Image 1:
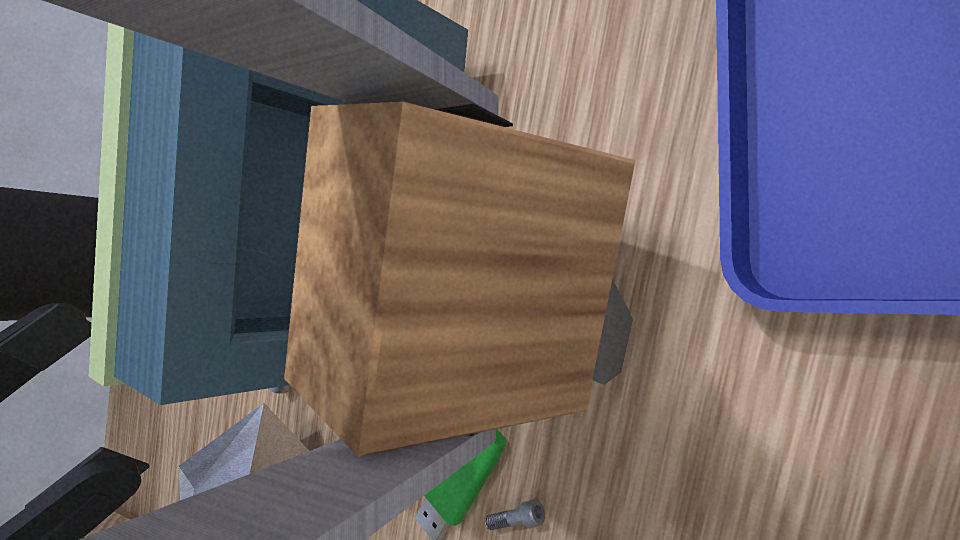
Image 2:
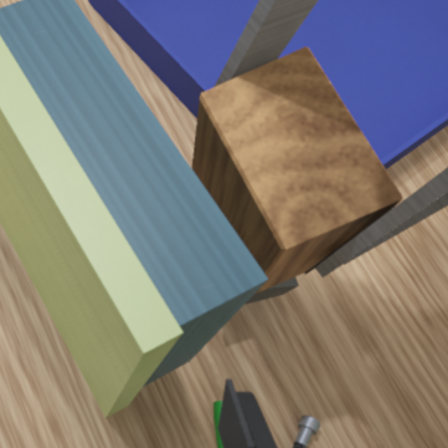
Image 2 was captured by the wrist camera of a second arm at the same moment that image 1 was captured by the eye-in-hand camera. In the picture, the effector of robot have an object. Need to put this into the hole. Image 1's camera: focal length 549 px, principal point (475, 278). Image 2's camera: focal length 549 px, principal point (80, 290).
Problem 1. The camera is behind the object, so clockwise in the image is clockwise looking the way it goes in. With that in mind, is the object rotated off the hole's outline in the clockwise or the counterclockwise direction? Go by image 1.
It's rotated off in the counterclockwise direction.
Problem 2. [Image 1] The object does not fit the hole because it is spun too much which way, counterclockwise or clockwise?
counterclockwise
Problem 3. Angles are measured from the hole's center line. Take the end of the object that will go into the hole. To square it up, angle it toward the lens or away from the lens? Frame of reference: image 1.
Toward the lens
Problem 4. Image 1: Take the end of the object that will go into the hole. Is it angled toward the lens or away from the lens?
Away from the lens
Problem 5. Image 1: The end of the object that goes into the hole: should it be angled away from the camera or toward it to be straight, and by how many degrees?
Toward the camera, 13°
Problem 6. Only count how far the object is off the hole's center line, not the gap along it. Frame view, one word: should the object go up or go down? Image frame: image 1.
up
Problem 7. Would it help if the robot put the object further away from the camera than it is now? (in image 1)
Yes
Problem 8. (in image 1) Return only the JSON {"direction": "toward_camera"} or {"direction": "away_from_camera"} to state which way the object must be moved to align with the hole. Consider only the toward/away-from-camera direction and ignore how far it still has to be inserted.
{"direction": "away_from_camera"}
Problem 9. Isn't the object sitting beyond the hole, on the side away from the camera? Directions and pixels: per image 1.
No
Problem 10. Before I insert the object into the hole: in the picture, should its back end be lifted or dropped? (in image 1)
Lifted
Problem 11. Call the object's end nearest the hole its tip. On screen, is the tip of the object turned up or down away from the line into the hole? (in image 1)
up
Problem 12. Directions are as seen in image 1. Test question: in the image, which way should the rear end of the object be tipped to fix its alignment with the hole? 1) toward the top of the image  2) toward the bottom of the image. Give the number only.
1
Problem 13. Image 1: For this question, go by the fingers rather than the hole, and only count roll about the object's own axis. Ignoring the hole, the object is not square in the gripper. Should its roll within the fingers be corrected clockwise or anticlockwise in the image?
Anticlockwise
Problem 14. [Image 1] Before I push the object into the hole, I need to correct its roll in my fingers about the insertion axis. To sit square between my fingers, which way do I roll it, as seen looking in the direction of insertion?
Counterclockwise
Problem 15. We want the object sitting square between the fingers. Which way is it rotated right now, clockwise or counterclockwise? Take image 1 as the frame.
Right now it's rotated clockwise, by 2°.
